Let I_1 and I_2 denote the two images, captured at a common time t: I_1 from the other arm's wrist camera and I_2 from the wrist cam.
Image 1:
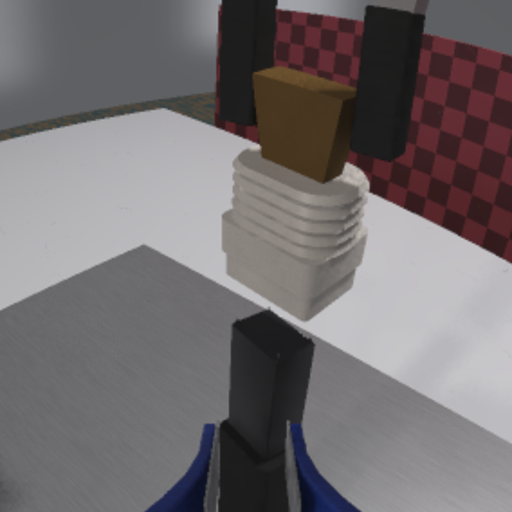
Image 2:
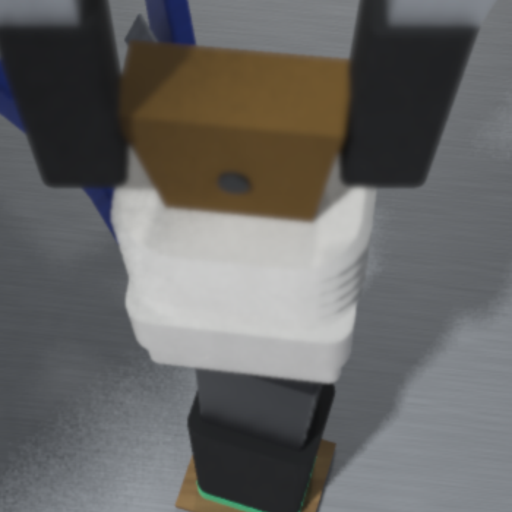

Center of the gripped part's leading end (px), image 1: (289, 279)
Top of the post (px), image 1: (273, 329)
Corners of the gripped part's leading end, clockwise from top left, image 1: (223, 273), (275, 242), (354, 286), (304, 324)
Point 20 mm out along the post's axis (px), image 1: (278, 273)
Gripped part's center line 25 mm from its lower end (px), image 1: (297, 204)
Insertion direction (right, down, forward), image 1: [-0.05, 0.80, 0.60]
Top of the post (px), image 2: (267, 334)
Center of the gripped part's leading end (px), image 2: (253, 307)
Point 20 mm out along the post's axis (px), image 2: (270, 294)
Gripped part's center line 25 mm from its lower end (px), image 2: (246, 231)
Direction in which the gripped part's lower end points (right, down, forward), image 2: [0.05, 0.37, 0.93]
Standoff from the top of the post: 18.3 mm
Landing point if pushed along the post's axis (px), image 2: (251, 343)
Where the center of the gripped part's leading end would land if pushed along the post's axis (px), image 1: (283, 329)
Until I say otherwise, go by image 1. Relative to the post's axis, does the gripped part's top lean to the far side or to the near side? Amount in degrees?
6 deg to the near side
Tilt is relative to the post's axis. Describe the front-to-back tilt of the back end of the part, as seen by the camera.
Leaning toward the camera
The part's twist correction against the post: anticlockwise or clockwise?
The twist correction is clockwise.
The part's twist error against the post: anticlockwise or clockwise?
The twist error is anticlockwise.
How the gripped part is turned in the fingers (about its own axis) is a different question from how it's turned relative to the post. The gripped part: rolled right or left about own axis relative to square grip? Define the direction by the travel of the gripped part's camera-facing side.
Left
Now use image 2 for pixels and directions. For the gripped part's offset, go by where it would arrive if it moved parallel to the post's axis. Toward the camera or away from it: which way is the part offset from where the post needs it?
Toward
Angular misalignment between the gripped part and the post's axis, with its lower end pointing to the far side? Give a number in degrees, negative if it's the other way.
-5
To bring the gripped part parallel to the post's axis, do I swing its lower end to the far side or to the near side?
Far side
